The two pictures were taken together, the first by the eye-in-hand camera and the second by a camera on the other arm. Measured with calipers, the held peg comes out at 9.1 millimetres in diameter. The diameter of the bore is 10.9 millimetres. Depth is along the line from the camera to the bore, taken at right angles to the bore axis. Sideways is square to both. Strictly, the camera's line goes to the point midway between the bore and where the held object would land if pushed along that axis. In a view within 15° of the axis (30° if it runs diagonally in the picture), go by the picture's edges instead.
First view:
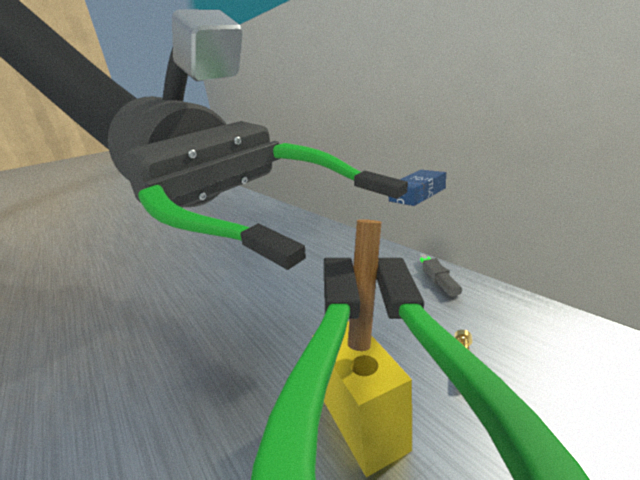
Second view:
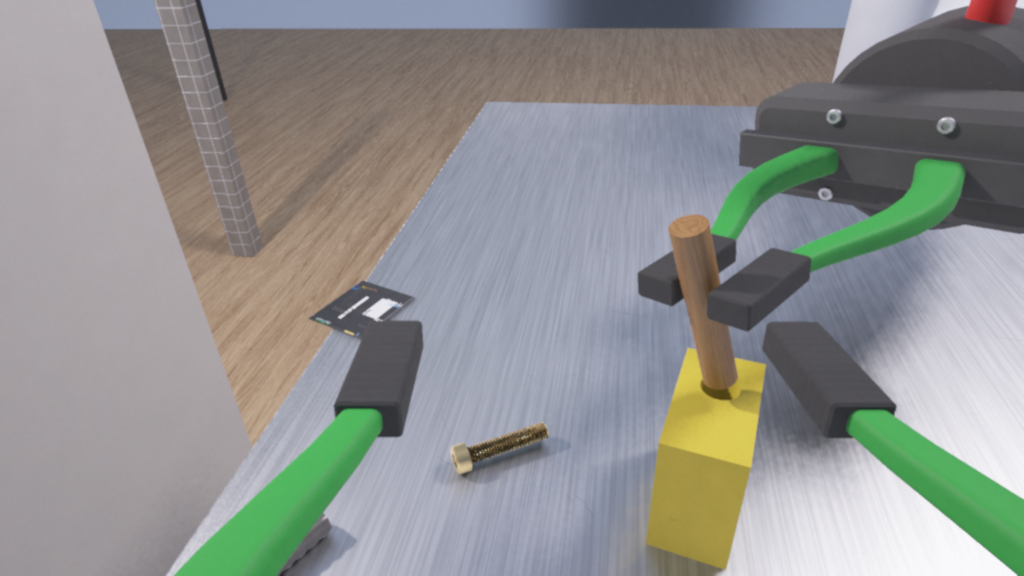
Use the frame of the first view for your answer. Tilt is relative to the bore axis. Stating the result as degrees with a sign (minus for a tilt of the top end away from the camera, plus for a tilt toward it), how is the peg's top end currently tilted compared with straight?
-14.6°

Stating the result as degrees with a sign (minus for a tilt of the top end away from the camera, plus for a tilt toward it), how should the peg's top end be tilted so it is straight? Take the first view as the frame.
+14.6°

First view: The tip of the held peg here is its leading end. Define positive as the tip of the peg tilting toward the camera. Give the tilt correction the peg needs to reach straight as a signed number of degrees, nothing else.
-14.6

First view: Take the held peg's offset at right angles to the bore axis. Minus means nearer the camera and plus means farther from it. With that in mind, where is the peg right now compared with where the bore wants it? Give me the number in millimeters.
+3.8 mm

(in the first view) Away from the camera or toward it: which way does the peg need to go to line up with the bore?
toward

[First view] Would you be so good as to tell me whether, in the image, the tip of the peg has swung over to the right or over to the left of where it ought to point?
It has swung 9.0° over to the left.

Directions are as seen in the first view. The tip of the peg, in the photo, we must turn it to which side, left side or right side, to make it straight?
right

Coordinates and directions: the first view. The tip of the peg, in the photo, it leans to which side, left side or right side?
left

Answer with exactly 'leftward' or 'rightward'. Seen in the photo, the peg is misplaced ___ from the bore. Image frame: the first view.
leftward
